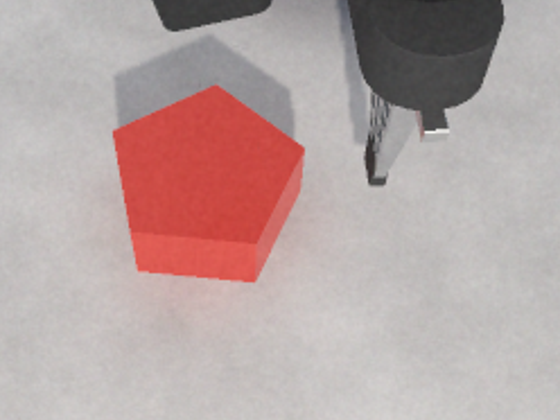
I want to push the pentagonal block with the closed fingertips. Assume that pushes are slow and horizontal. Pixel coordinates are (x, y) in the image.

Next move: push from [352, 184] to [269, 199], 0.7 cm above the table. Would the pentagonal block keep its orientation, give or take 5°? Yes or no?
Yes
